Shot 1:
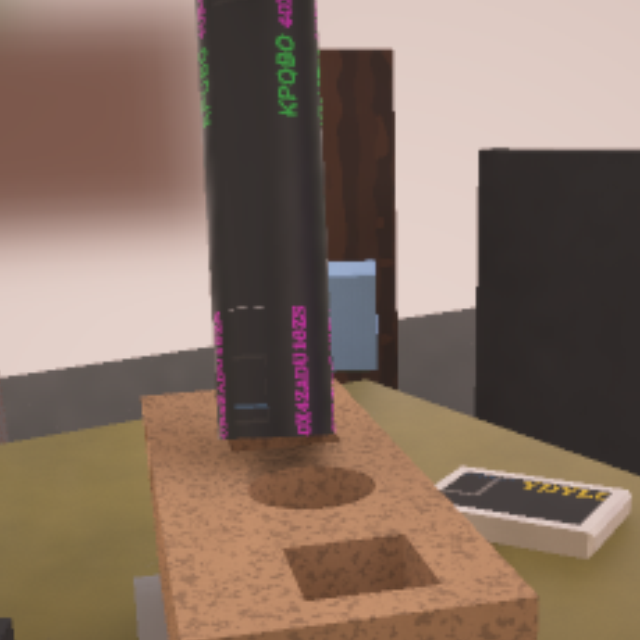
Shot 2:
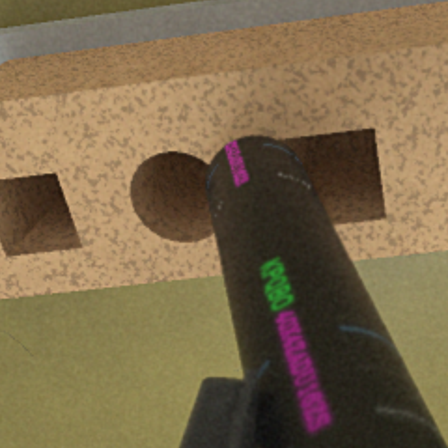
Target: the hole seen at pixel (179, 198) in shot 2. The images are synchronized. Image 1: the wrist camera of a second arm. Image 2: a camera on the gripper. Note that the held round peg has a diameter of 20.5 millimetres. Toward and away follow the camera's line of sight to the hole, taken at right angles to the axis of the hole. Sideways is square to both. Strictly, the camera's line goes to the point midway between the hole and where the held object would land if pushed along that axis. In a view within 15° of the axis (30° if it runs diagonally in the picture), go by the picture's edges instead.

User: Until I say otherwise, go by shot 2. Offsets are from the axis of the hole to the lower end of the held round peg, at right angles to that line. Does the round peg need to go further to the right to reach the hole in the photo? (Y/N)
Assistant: N
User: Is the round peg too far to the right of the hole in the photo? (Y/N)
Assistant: Y
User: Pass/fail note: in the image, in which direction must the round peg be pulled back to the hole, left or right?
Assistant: Left
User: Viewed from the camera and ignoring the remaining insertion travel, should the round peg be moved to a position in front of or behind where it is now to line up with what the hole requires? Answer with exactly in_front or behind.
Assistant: behind
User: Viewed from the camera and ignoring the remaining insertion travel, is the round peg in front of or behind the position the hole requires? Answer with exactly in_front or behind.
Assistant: in_front
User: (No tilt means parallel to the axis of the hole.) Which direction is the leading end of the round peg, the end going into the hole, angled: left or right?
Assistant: left
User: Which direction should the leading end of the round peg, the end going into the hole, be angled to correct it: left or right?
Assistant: right
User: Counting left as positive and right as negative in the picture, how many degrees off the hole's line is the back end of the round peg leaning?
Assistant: -14°
